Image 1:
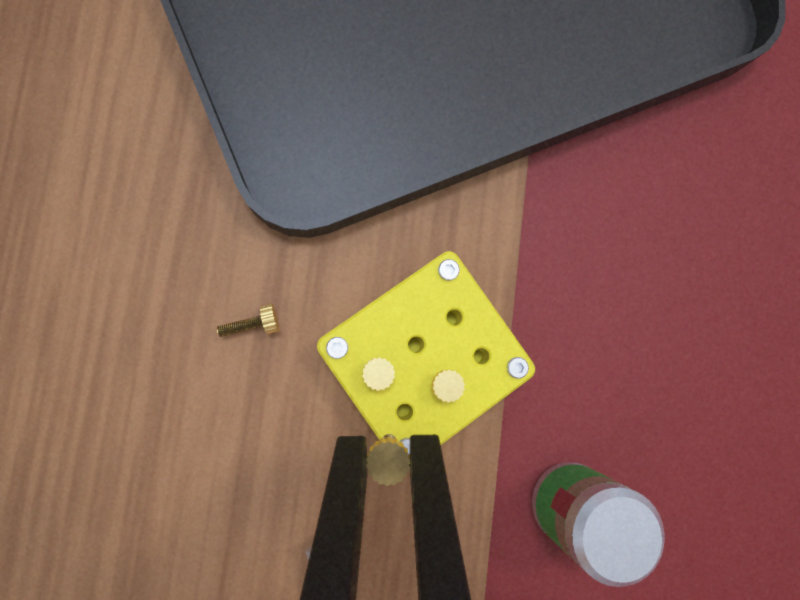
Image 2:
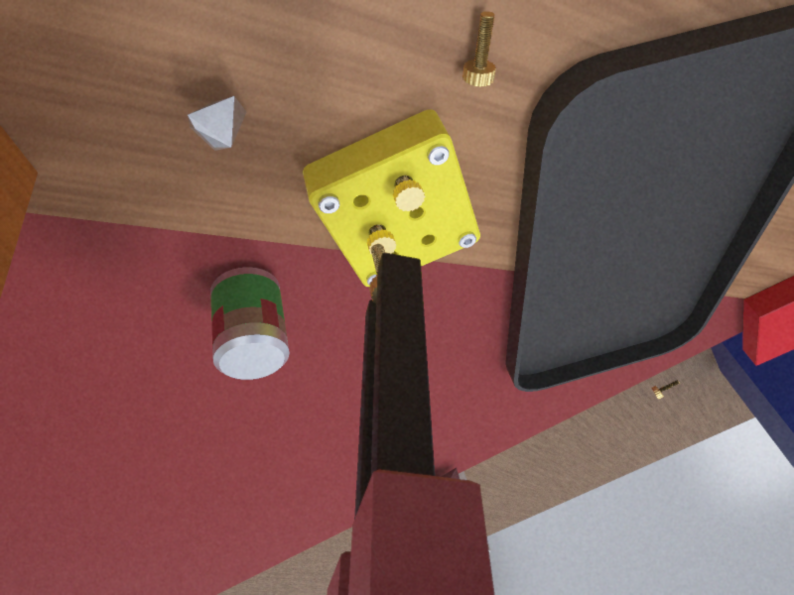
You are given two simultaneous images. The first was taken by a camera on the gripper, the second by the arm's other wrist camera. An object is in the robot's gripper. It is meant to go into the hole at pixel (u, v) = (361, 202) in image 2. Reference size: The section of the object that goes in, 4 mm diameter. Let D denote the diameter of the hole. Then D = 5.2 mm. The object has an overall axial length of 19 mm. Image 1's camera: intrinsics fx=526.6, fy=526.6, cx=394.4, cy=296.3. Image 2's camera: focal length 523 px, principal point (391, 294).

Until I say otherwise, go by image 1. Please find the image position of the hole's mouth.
(405, 412)
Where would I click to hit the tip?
(389, 441)
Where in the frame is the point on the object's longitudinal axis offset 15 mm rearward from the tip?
(388, 458)
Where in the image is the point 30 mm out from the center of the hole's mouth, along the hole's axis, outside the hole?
(417, 427)
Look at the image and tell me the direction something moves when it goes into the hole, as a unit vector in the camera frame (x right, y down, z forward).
[-0.08, 0.09, 0.99]
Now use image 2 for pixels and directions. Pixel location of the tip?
(377, 248)
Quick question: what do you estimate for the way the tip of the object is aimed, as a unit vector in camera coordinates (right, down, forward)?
[-0.19, -0.69, 0.70]
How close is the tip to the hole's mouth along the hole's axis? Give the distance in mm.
30 mm
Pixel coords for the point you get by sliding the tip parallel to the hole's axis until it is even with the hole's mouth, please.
(356, 183)
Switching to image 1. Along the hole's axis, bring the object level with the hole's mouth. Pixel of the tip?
(382, 423)
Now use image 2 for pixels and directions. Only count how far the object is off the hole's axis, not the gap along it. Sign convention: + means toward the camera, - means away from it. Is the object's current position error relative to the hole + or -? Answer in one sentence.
The error is +.
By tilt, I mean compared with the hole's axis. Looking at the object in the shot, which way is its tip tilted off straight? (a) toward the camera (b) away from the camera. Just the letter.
b
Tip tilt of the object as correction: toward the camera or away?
As correction, the tip should be tilted 6° toward the camera.
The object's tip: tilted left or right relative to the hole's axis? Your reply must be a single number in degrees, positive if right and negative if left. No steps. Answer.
2
